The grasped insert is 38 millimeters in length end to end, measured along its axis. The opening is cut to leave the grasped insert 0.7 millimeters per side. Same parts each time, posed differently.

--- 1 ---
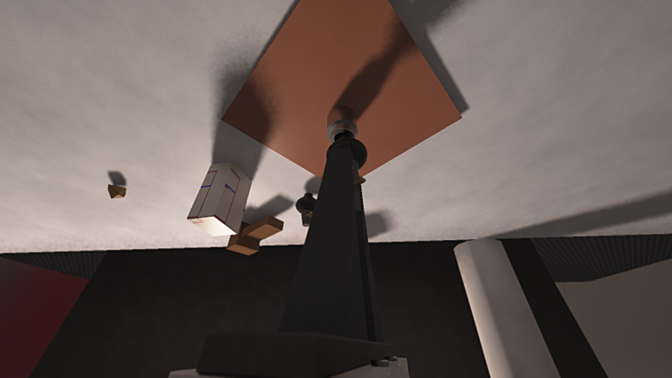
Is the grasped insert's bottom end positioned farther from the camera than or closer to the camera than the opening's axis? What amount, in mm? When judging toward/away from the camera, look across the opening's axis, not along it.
0 mm
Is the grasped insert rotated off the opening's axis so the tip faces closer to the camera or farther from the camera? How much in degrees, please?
0°
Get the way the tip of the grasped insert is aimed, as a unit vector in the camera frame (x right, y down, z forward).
[-0.05, -0.80, 0.60]
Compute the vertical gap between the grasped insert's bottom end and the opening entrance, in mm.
3 mm

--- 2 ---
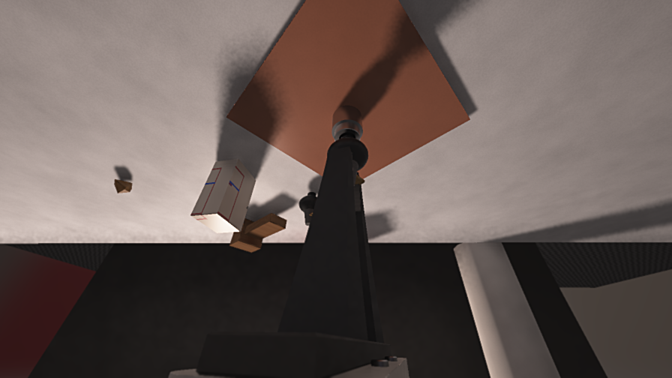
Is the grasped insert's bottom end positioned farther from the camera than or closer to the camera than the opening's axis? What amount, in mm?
0 mm
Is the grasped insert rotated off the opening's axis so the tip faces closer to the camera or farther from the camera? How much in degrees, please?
0°
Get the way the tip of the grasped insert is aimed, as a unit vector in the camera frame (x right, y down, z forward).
[0.02, -0.81, 0.59]
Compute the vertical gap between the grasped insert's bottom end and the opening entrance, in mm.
2 mm

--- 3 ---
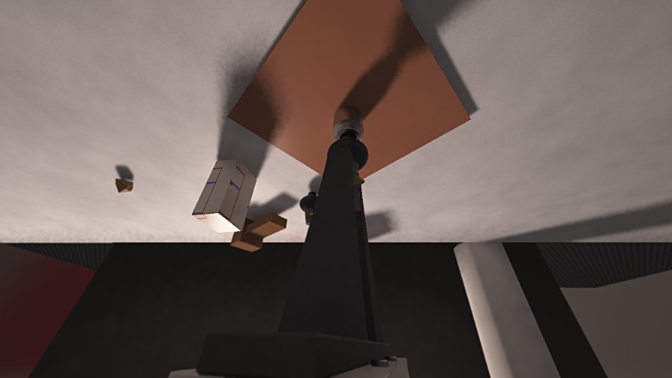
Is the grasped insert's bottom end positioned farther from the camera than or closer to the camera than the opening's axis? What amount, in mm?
0 mm
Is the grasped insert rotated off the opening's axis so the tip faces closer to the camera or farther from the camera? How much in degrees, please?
0°
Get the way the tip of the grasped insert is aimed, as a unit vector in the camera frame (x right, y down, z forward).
[0.03, -0.81, 0.58]
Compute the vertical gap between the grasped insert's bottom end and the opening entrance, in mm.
2 mm

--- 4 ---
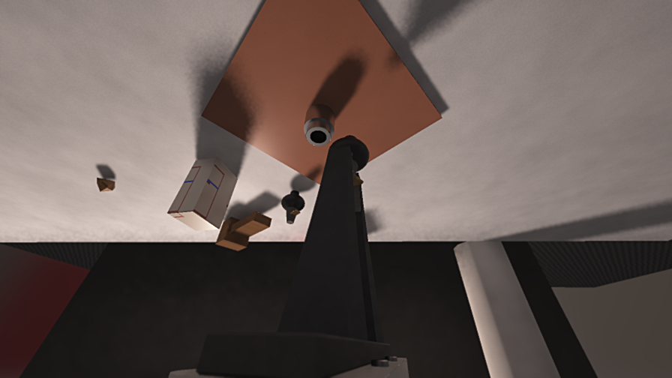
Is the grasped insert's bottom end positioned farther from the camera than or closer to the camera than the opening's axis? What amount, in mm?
closer, 1 mm
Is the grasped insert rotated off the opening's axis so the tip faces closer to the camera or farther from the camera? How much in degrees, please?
0°
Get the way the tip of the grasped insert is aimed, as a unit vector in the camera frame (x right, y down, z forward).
[0.12, -0.80, 0.59]
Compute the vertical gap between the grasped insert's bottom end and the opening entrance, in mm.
4 mm

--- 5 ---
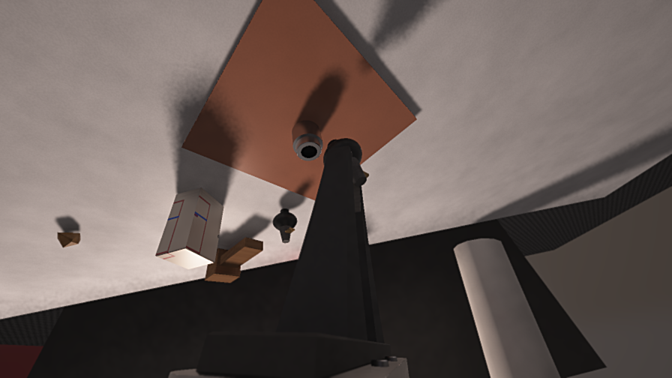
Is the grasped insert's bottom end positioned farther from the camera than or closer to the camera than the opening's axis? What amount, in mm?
closer, 4 mm
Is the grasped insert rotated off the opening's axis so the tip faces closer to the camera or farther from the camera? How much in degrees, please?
farther, 2°
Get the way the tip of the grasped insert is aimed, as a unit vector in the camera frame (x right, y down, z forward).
[-0.42, -0.67, 0.61]
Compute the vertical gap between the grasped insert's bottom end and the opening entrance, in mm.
3 mm

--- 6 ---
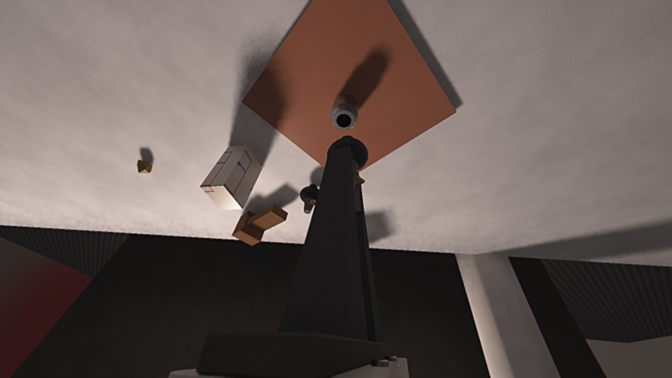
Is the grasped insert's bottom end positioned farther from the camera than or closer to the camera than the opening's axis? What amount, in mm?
closer, 2 mm
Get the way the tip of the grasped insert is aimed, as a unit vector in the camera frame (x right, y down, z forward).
[0.02, -0.81, 0.59]
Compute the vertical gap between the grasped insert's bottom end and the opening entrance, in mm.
28 mm

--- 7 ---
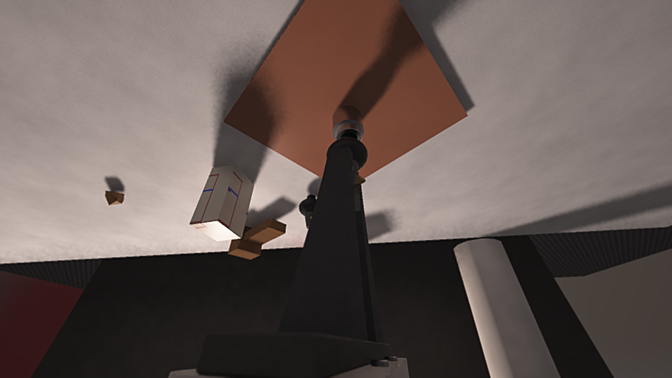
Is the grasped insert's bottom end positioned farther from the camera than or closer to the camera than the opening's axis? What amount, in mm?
farther, 1 mm
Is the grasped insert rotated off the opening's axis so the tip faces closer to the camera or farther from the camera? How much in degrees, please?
0°
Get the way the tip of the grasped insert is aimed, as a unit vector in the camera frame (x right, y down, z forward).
[-0.03, -0.80, 0.60]
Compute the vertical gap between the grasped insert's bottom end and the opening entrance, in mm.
1 mm

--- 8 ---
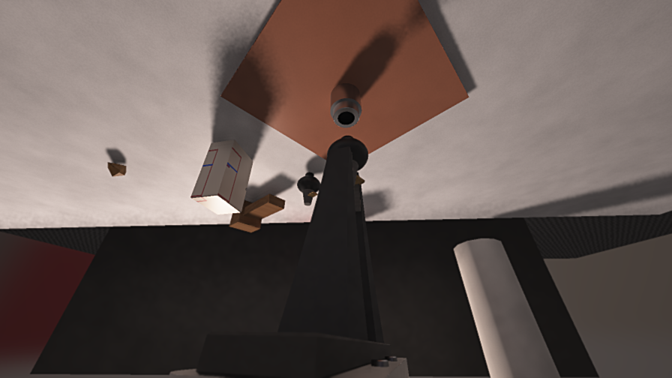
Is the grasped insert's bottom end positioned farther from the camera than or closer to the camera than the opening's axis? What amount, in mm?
farther, 8 mm
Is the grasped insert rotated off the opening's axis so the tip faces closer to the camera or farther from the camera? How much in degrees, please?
farther, 5°
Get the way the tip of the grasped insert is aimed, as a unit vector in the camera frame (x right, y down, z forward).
[0.02, -0.81, 0.59]
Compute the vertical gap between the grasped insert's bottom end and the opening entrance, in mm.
13 mm
